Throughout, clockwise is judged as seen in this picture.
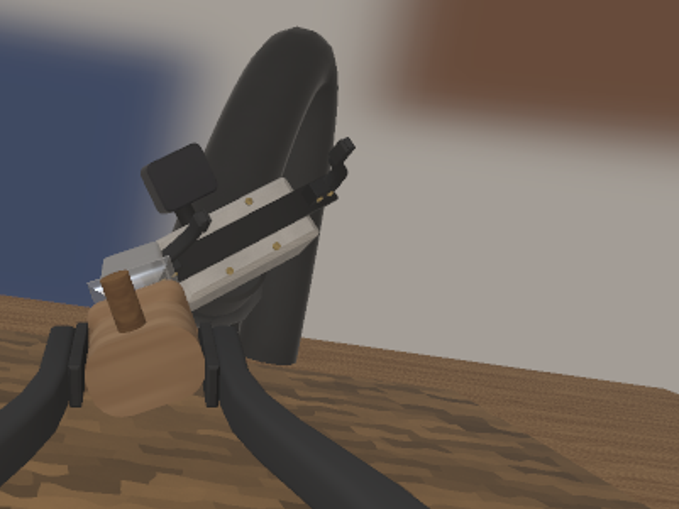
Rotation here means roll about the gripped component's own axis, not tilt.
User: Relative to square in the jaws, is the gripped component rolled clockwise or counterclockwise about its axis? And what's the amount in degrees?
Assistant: 18.8° counterclockwise
